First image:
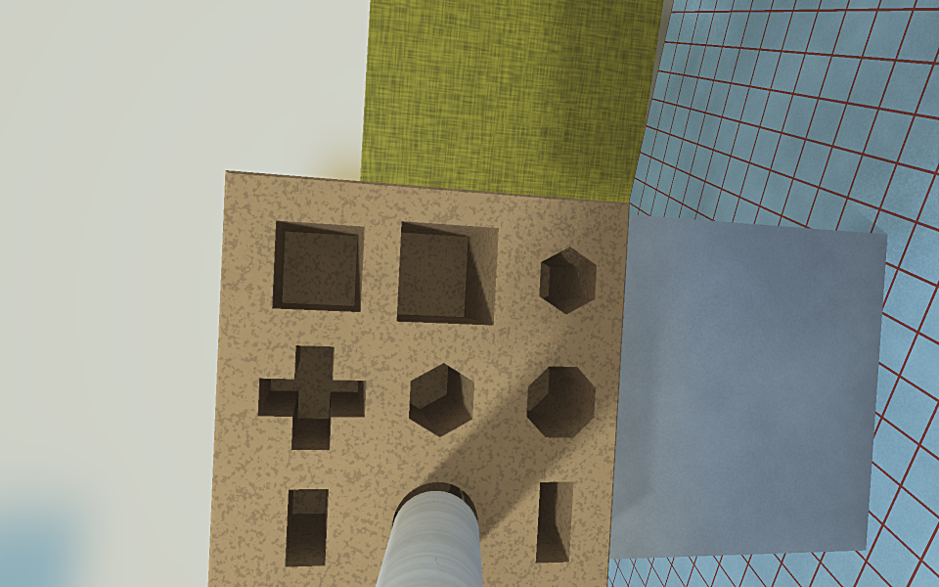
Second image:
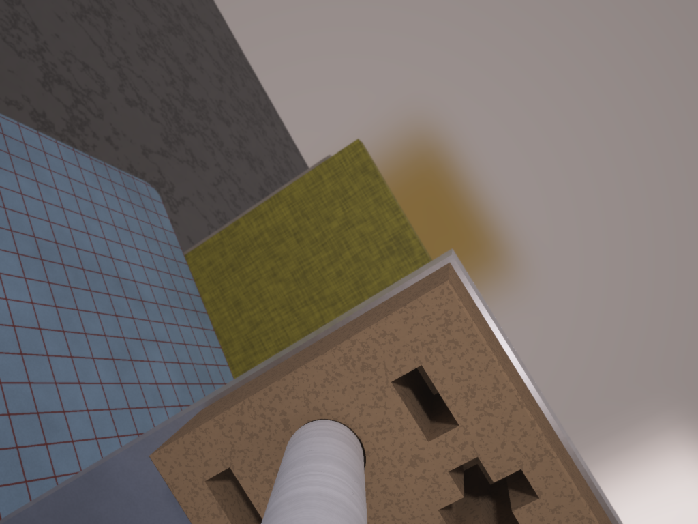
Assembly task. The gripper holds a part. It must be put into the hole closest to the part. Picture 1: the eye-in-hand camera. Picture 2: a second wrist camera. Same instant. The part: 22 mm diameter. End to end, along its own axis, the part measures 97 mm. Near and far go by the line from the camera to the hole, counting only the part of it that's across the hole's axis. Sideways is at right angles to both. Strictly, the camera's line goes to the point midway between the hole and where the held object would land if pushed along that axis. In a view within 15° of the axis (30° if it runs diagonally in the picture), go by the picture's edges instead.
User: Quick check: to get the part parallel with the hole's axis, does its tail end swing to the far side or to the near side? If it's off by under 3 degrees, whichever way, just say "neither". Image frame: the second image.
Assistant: far side

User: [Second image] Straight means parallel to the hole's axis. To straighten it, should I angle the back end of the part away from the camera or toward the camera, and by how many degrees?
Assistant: Away from the camera, 9.7 degrees

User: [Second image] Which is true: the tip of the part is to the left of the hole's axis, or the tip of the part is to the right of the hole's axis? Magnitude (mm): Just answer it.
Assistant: left, 0.5 mm

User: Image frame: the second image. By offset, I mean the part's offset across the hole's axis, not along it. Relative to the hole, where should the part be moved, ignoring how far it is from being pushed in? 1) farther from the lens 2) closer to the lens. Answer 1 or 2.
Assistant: 1

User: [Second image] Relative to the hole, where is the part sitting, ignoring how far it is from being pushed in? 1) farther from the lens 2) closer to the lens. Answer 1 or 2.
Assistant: 2

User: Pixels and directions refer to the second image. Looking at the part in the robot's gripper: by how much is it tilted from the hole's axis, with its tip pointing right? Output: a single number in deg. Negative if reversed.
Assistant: -6.5
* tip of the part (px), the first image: (435, 534)
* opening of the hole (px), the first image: (435, 525)
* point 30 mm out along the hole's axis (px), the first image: (458, 576)
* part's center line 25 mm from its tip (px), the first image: (431, 577)
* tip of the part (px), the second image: (324, 459)
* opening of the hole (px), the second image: (327, 456)
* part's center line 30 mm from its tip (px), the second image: (317, 505)
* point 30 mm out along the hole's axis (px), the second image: (299, 513)
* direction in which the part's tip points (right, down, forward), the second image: [0.00, -0.02, 1.00]
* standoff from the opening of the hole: 3.8 mm
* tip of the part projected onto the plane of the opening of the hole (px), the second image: (326, 453)
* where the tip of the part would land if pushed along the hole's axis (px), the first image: (433, 528)
